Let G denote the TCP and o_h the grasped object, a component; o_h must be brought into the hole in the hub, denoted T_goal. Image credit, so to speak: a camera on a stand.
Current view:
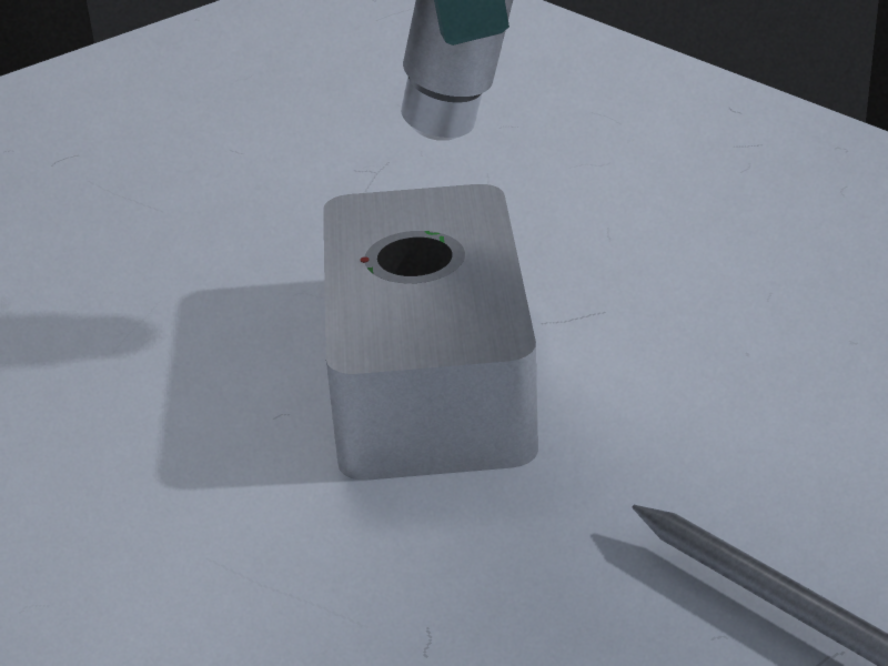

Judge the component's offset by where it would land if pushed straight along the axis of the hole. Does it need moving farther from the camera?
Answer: No.
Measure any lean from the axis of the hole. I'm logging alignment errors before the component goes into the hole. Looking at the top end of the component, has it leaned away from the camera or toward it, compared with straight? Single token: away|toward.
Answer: toward
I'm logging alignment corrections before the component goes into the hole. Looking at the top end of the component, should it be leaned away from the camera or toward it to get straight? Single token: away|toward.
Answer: away
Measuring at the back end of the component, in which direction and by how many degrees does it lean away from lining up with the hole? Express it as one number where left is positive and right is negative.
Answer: -14°
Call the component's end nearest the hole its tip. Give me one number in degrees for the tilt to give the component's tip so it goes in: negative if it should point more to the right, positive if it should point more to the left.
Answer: -14°
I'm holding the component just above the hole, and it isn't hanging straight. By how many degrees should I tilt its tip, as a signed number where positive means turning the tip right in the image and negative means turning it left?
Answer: 14°
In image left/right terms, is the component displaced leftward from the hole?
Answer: No
